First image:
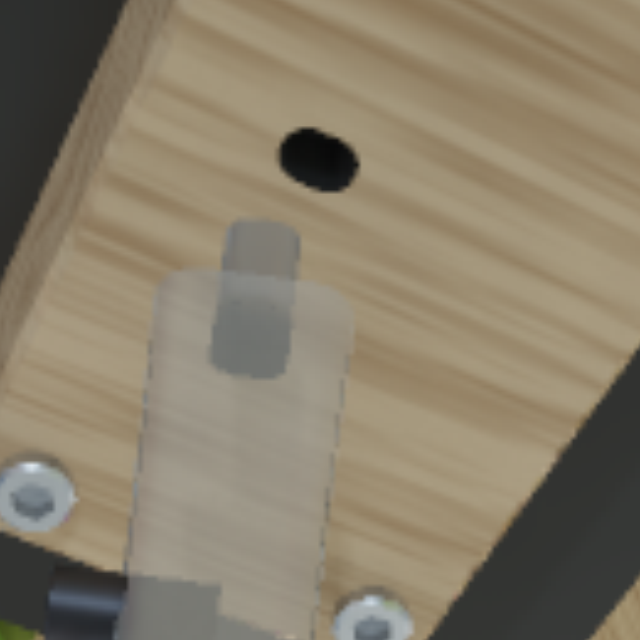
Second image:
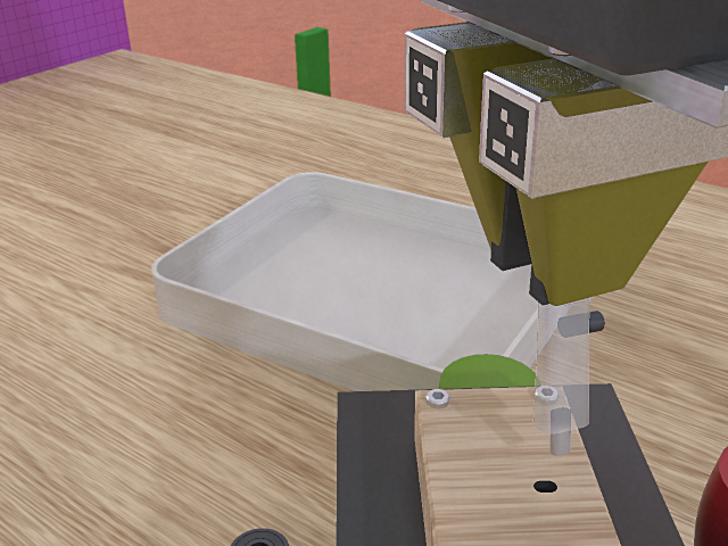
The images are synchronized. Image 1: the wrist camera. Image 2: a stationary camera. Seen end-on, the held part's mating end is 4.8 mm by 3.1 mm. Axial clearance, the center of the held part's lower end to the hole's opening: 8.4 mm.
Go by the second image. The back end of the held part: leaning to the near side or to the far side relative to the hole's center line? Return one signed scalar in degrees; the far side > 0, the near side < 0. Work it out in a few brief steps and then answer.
Leading end at (560, 451)
30 mm back along its center line: (563, 326)
If it were straight, that would be at (574, 343)
The difference has a component of 19.1 px to the far side
At about 2.63 px/mm, that's 19.1 / 2.63 = 7.3 mm
Its back end leans asin(7.3 / 30) = 14° that way, so its leading end points to the near side
Final answer: 14

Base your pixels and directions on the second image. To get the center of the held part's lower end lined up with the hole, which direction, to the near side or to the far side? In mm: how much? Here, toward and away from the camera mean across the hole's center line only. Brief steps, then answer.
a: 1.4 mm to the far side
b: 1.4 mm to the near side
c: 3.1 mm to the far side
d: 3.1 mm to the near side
The second image: leading end at (560, 451), hole at (545, 486)
The first image: leading end at (263, 237), hole at (318, 160)
Let g be the gap along the axis, d the offset away from the second image's camera, and s the offset to the right in the second image
s ≈ 2.2 mm
In the second image it looks 8.1 mm out along the axis: 0.72 g + 0.7 d - 0.01 s = 8.1
In the first image it looks -3.8 mm across the axis (right is positive): -0.76 d - 0.65 s = -3.8
Solving: g = 8.2 mm, d = 3.1 mm
Final answer: d

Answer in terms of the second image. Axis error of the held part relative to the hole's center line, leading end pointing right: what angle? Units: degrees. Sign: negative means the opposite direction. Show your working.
Leading end at (560, 451)
30 mm back along its center line: (563, 326)
If it were straight, that would be at (574, 343)
The difference has a component of 13.1 px left
At about 4.84 px/mm, that's 13.1 / 4.84 = 2.7 mm
Its back end leans asin(2.7 / 30) = 5° that way, so its leading end points right
Final answer: 5

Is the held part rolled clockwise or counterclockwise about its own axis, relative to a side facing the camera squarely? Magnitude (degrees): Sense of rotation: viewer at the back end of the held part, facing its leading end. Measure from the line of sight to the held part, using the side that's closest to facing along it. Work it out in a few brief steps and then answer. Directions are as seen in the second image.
Across its leading end, its midline runs from (551, 454) to (568, 449)
Square to the camera, that would run from (549, 451) to (570, 452)
So it's rolled about 35° counterclockwise
Final answer: counterclockwise, 35°

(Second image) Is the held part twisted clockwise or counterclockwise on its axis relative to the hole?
counterclockwise

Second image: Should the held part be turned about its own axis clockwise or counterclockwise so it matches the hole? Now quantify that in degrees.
clockwise, 21°

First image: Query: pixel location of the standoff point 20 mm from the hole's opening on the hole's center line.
(330, 331)

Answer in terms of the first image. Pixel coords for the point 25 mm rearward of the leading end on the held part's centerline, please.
(224, 557)

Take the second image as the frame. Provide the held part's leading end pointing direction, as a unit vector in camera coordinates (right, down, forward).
[0.04, 0.96, 0.26]

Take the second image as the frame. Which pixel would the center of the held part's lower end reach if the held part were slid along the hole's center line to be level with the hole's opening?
(556, 479)

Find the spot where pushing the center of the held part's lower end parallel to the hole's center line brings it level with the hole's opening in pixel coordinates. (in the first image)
(261, 170)
